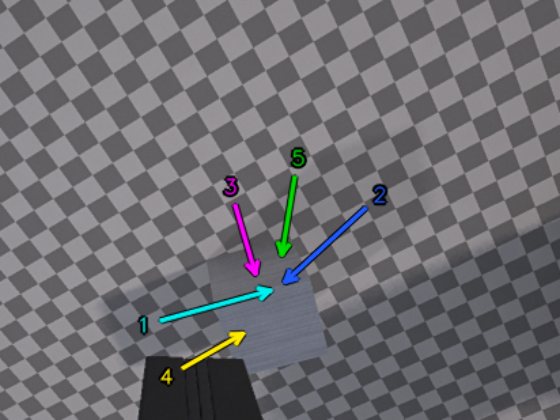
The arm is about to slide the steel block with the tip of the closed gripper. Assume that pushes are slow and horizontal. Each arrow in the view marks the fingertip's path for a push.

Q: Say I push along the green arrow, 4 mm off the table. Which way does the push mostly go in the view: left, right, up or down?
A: down

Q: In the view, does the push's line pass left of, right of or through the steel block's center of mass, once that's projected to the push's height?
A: Right of it

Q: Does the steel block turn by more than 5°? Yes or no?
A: Yes
